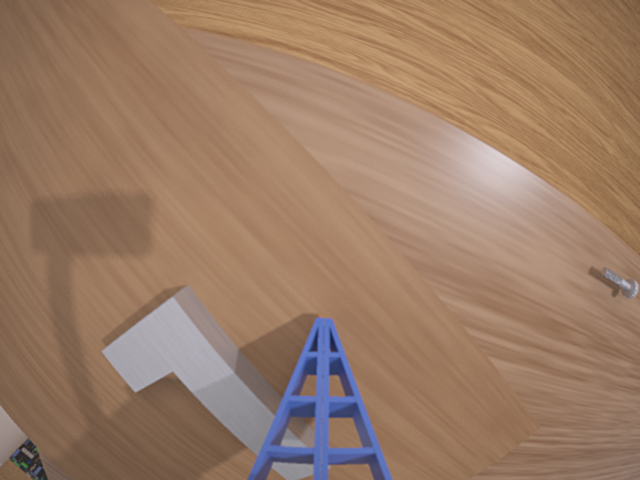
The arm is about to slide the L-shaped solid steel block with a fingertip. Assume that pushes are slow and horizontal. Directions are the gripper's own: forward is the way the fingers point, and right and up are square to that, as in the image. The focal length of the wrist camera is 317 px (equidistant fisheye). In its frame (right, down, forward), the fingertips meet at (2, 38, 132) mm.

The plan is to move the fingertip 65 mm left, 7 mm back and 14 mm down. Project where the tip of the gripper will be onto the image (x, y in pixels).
(186, 350)

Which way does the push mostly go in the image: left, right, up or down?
left

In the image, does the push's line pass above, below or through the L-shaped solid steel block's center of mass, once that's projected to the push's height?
Above it

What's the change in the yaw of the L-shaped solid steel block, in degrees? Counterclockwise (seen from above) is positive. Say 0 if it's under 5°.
26
